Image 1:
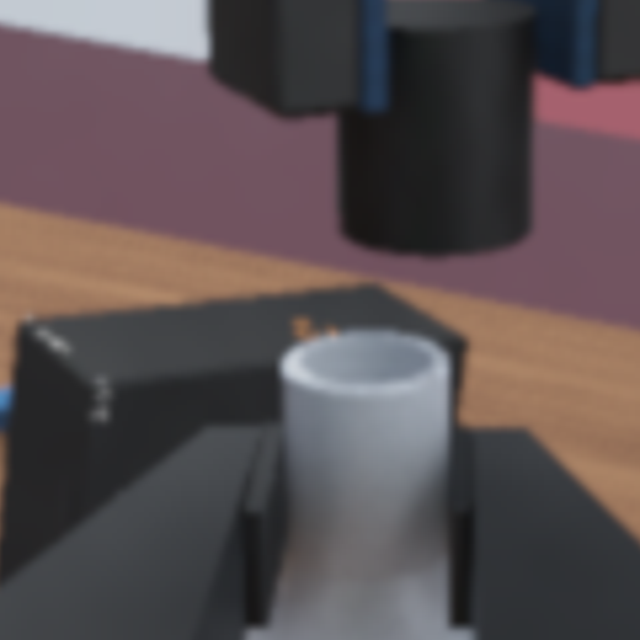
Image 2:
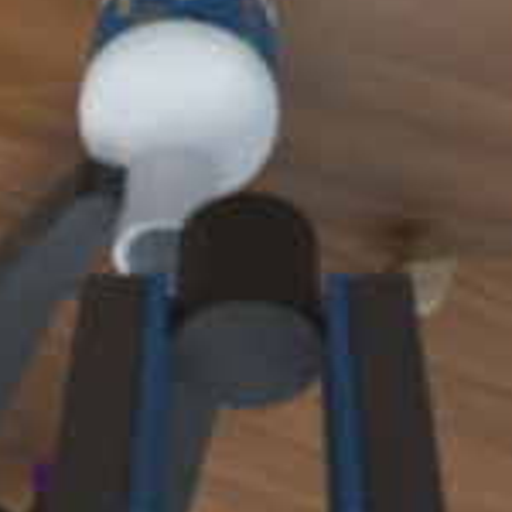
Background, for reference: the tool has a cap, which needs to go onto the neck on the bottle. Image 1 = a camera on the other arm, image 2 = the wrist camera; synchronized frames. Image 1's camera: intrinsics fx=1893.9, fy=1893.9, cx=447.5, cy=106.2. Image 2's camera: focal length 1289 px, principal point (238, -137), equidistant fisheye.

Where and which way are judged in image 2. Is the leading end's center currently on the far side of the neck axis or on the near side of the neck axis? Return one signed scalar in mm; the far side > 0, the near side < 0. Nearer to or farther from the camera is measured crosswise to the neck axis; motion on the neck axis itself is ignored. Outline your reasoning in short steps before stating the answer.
Image 2: leading end at (247, 245), neck at (166, 259)
Image 1: leading end at (435, 229), neck at (366, 359)
Let g be the gap along the axis, d the offset away from image 2's camera, and s the offset to the right in image 2
s ≈ 11.1 mm
In image 2 it looks -2.7 mm out along the axis: 0.66 g + 0.75 d - 0.03 s = -2.7
In image 1 it looks 12.4 mm out along the axis: 0.94 g - 0.33 d + 0.12 s = 12.4
Solving: g = 8.1 mm, d = -10.3 mm
=> -10.3
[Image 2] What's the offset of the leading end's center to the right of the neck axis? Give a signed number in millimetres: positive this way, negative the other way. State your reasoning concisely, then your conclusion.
Leading end at (247, 245), neck at (166, 259)
Gap along the axis ≈ 8.2 mm
Pushed straight on, it lands at (247, 207)
Its miss has a component of 78.5 px right
Scale that way ≈ 7.11 px/mm
Offset = 78.5 / 7.11 = 11.0 mm
=> 11.0
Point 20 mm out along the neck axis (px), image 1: (363, 145)
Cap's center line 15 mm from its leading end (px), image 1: (435, 77)
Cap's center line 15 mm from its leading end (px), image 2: (247, 321)
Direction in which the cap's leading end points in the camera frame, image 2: [0.01, -0.40, 0.92]
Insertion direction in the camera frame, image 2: [0.01, -0.40, 0.92]
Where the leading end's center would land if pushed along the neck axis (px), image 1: (435, 310)
